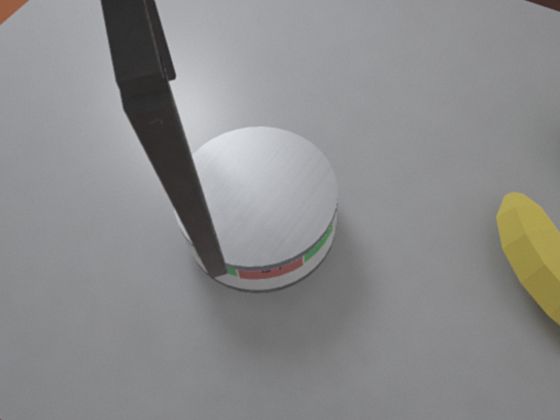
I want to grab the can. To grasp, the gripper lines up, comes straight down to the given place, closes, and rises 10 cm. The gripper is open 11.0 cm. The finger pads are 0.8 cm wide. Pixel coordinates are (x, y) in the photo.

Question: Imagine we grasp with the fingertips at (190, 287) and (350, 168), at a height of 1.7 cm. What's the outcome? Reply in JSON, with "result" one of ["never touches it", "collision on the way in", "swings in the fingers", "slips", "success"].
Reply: {"result": "success"}
